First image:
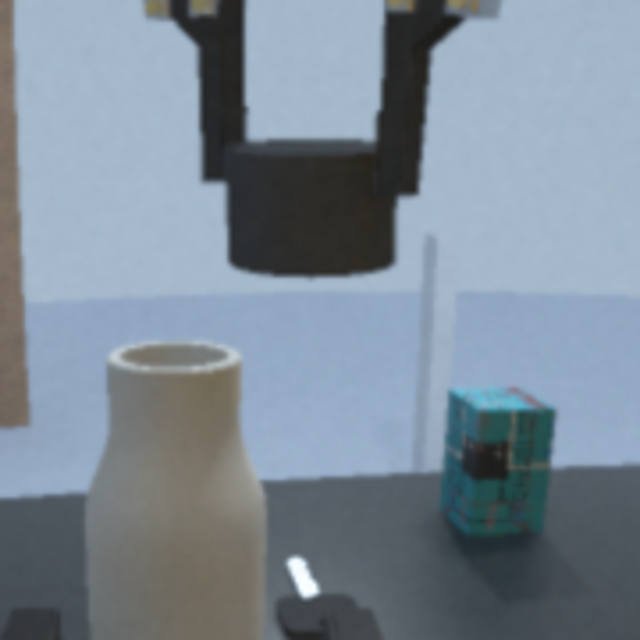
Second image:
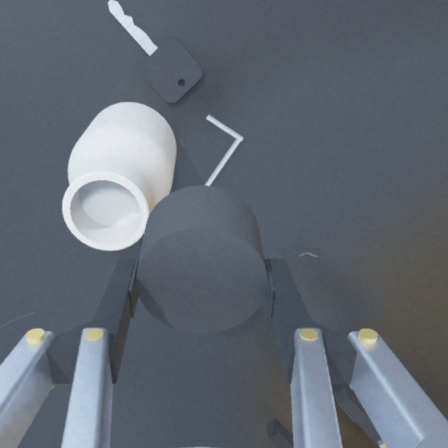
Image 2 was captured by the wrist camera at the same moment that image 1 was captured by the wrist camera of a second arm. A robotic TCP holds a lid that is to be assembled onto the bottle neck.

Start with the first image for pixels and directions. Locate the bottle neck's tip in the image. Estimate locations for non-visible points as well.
(173, 355)
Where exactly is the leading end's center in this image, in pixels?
(312, 260)
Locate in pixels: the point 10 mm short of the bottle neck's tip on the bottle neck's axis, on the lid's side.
(173, 320)
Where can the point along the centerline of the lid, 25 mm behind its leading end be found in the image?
(310, 163)
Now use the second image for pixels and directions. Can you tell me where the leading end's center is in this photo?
(201, 237)
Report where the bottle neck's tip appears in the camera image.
(105, 213)
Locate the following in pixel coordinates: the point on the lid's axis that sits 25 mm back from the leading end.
(201, 276)
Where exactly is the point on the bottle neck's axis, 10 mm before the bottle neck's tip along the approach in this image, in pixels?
(101, 223)
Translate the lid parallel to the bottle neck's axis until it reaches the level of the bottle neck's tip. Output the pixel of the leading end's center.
(201, 205)
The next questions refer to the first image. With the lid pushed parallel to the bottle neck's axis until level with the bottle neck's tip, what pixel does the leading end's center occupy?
(309, 374)
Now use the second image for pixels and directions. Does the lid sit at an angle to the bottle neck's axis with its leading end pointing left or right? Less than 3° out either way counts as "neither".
neither
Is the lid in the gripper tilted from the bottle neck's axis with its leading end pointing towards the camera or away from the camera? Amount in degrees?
towards, 4°
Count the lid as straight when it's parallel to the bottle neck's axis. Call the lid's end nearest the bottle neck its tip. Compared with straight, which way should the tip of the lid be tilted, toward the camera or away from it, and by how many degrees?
Away from the camera, 4°
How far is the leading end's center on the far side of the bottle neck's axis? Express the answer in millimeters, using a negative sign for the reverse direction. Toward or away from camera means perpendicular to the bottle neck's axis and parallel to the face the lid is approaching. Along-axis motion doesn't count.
-13.6
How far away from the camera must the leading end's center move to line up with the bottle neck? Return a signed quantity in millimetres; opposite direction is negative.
13.6
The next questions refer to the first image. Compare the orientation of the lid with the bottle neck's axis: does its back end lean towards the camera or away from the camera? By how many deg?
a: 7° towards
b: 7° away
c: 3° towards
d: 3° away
c
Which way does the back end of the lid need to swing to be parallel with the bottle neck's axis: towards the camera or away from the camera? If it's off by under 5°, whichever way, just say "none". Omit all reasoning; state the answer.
none
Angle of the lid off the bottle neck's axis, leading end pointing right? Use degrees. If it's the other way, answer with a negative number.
2
